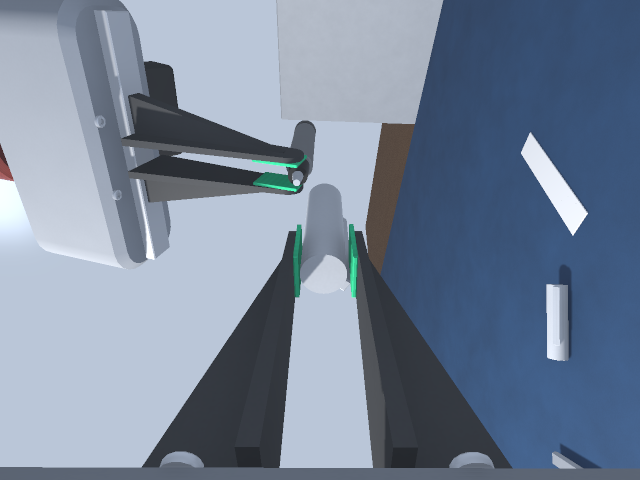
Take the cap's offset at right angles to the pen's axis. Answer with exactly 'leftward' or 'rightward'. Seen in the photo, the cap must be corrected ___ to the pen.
leftward
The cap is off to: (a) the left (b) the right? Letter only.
b
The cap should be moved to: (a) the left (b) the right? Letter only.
a
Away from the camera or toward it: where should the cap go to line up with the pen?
Toward it
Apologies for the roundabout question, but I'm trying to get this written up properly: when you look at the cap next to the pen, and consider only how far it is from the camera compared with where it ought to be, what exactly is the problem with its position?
It's too far from the camera
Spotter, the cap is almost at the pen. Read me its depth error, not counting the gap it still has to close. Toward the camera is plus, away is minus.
-6 mm
